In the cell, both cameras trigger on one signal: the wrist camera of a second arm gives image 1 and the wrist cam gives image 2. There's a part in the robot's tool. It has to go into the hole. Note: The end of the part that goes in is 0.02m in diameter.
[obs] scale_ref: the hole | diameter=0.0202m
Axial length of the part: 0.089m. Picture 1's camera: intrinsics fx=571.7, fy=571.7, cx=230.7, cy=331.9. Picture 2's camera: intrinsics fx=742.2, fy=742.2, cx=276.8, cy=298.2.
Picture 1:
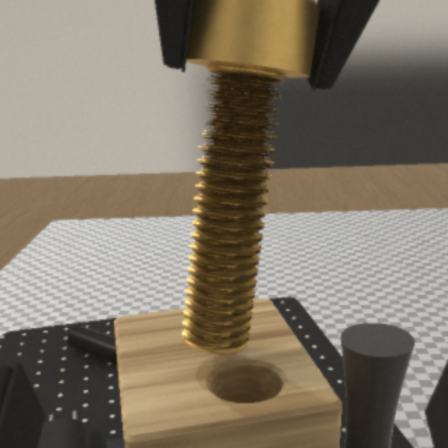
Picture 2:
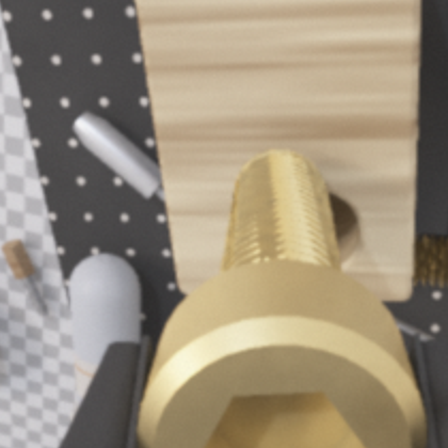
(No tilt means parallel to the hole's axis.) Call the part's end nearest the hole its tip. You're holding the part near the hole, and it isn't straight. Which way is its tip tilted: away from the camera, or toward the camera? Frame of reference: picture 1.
toward
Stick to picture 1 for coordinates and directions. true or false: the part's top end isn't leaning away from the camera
false
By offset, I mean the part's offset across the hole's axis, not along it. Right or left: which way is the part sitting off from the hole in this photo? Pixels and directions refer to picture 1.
left
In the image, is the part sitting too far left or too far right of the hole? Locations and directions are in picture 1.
Left
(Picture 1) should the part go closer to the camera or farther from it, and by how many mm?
closer to the camera, 10.9 mm
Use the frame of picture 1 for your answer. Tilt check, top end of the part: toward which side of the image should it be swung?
Left
